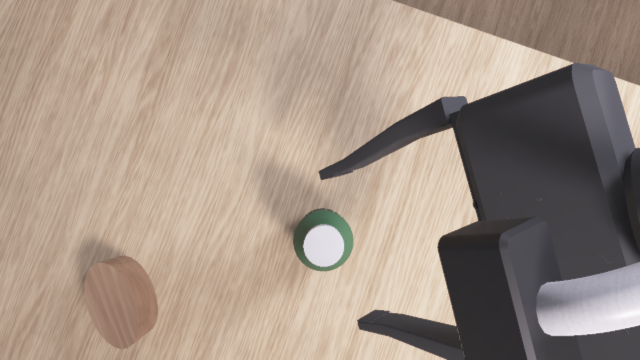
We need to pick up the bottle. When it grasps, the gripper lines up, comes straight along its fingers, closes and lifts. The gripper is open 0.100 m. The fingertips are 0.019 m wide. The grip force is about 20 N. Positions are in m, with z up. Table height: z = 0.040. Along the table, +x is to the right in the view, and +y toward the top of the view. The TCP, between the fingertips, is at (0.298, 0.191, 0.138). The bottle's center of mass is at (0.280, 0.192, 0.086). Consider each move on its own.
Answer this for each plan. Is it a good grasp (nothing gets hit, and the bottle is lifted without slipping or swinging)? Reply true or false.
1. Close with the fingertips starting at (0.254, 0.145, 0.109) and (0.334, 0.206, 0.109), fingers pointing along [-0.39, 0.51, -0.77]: false
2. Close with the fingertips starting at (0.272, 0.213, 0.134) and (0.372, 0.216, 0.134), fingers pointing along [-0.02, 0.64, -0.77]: false
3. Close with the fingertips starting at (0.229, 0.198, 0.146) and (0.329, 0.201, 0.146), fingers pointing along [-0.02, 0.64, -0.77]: true
